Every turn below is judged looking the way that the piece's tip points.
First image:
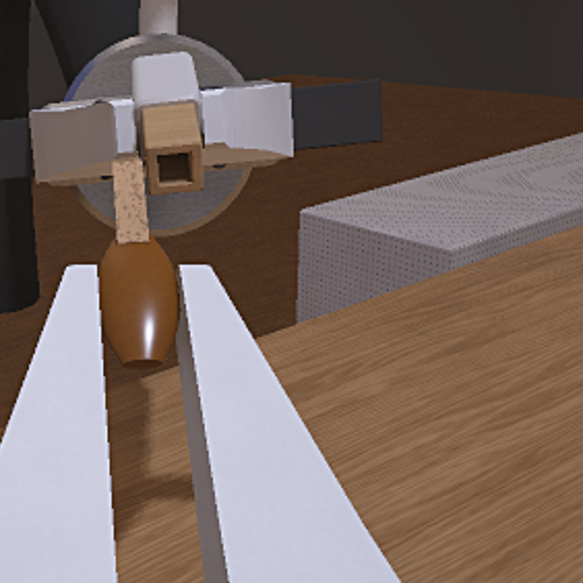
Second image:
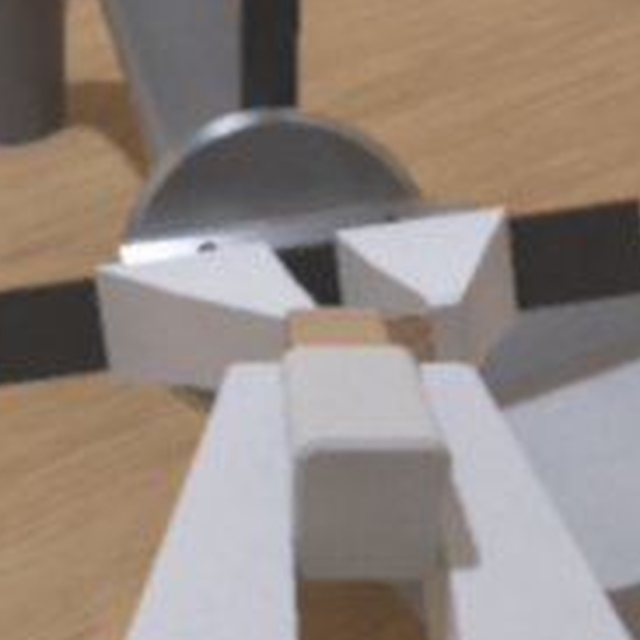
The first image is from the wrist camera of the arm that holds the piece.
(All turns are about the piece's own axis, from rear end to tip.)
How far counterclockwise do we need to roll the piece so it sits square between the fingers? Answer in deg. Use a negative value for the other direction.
-6
